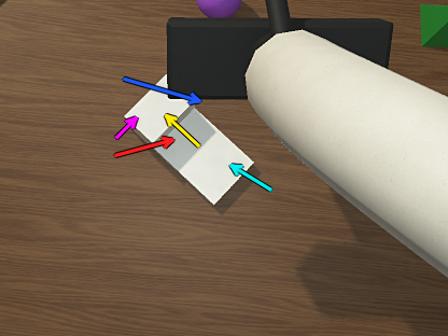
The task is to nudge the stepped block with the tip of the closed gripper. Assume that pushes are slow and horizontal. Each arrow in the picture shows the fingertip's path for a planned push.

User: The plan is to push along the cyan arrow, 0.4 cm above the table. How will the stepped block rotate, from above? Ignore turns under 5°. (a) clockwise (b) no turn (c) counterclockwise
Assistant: b
